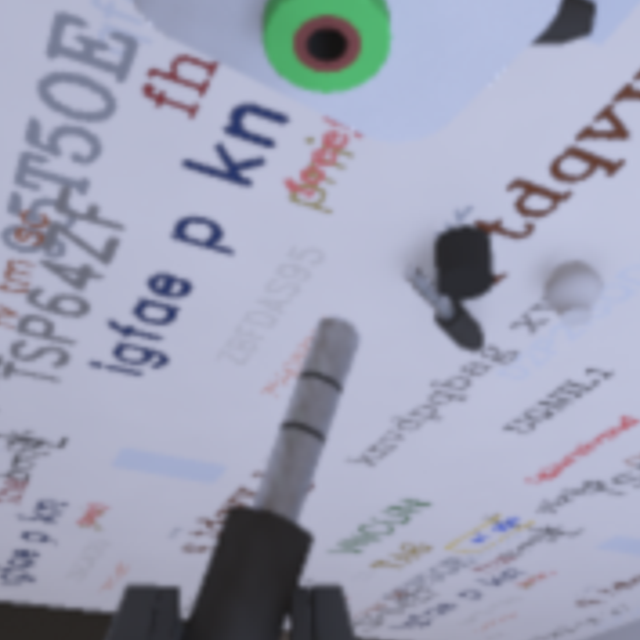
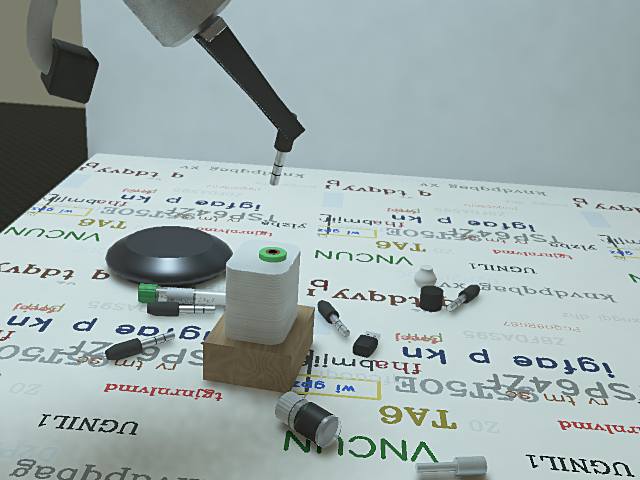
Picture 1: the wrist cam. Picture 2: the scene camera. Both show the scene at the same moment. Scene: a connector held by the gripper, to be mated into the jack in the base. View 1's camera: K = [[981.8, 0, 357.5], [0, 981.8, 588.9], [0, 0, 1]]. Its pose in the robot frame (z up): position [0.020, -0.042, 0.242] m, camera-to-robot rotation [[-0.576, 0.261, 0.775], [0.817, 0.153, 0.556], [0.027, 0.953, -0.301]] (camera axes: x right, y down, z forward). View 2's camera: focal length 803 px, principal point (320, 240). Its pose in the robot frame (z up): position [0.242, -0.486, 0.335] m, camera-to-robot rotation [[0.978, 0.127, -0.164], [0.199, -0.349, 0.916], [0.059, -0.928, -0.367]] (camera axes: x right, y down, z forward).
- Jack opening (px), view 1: (327, 44)
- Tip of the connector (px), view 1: (341, 325)
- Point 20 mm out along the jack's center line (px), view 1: (329, 151)
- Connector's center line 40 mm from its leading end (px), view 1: (245, 596)
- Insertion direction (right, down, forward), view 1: [-0.03, -0.95, 0.30]
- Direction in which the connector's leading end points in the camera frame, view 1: [0.30, -0.93, 0.23]
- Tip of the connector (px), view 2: (273, 184)
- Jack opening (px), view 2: (272, 251)
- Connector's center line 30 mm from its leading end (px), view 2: (282, 147)
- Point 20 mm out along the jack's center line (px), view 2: (274, 225)
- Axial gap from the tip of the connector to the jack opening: 50.0 mm
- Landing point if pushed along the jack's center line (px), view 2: (270, 251)
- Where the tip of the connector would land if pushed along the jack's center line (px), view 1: (334, 38)
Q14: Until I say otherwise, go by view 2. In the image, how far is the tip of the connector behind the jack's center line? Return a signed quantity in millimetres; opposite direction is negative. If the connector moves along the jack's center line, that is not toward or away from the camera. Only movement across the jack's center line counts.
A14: 0.6
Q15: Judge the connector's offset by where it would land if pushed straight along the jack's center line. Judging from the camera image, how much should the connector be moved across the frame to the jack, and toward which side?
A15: 1.4 mm toward the right
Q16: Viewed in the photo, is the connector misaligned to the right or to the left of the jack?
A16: Left
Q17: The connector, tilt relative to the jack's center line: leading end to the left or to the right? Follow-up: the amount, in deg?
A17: Left, 10°
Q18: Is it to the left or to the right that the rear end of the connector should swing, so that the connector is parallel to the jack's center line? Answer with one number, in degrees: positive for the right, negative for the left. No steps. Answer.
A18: -10
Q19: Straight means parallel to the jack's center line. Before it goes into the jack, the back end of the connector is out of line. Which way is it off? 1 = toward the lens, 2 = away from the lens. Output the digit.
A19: 1
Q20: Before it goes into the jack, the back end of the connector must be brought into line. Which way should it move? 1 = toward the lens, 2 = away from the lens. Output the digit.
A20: 2
